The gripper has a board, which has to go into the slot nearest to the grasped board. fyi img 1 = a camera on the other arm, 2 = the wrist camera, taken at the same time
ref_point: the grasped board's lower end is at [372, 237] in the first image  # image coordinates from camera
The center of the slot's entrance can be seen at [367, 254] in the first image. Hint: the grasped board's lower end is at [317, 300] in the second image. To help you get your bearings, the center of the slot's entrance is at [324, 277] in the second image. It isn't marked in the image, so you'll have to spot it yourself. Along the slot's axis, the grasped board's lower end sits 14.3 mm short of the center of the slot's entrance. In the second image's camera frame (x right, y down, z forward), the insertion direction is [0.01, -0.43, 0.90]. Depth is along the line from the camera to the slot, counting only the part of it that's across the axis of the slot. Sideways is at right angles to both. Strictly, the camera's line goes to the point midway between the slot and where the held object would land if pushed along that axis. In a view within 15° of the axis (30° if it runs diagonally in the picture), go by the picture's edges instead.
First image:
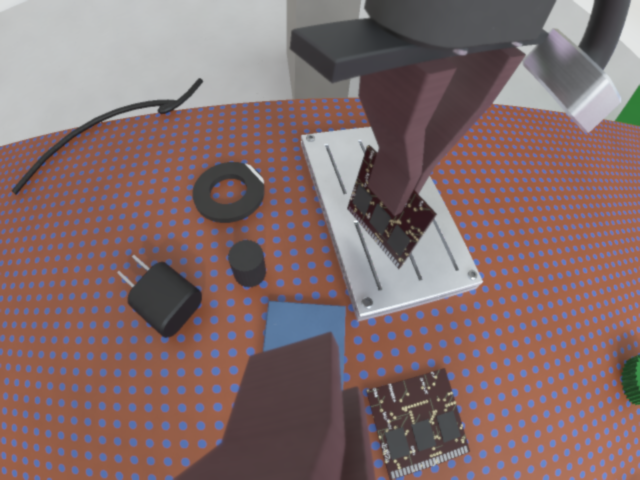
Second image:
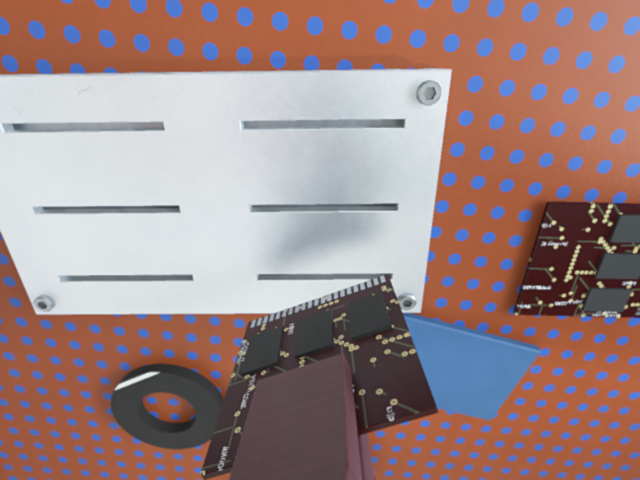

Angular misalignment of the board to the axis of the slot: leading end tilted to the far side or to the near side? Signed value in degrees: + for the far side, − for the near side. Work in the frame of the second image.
4
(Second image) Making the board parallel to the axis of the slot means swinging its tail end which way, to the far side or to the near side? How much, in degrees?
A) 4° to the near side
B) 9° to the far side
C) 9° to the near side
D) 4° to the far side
D
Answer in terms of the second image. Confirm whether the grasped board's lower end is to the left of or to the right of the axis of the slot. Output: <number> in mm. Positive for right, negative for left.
-2
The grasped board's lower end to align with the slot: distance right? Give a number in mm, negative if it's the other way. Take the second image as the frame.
2
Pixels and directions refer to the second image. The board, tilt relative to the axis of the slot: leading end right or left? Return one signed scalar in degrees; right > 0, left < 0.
0
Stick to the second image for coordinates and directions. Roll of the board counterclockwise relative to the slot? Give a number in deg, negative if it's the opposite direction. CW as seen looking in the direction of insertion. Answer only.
21
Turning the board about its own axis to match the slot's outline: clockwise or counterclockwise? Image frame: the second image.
clockwise
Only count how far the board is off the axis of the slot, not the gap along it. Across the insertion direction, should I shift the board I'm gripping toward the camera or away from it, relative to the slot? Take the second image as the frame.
I should shift it away from the camera.
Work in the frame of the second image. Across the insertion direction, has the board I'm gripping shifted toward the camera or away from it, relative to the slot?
It has shifted toward the camera.
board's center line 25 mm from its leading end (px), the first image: [386, 209]
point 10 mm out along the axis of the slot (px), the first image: [370, 245]
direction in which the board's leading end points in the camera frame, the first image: [-0.13, 0.52, 0.84]
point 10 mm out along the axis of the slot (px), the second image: [324, 294]
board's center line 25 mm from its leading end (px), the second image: [316, 357]
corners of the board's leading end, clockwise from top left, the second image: [249, 321], [387, 273], [388, 278], [251, 325]
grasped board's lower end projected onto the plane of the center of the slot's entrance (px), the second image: [318, 274]
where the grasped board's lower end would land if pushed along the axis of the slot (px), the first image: [368, 251]
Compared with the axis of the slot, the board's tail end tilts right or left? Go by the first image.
right
